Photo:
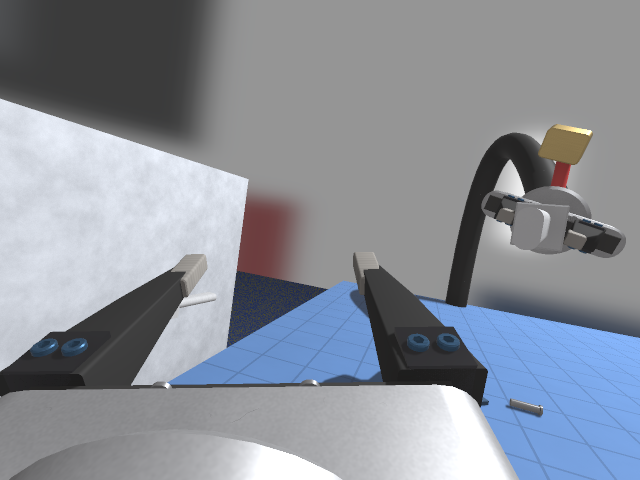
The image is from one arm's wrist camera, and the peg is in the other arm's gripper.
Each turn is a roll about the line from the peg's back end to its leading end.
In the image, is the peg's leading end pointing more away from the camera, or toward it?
Toward
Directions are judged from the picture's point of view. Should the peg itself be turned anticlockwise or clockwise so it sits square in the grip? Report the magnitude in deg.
Clockwise, 16°
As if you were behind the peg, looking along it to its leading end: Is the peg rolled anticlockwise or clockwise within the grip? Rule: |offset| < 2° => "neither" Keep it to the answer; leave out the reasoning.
Clockwise
